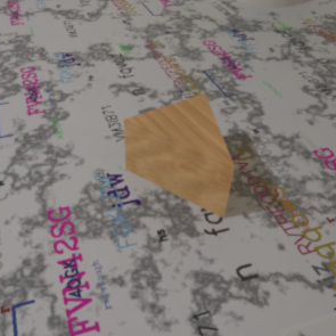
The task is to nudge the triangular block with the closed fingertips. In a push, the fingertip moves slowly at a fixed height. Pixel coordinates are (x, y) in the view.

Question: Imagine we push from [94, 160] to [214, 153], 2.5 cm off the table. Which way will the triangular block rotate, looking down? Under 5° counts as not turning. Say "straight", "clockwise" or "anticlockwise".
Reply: anticlockwise
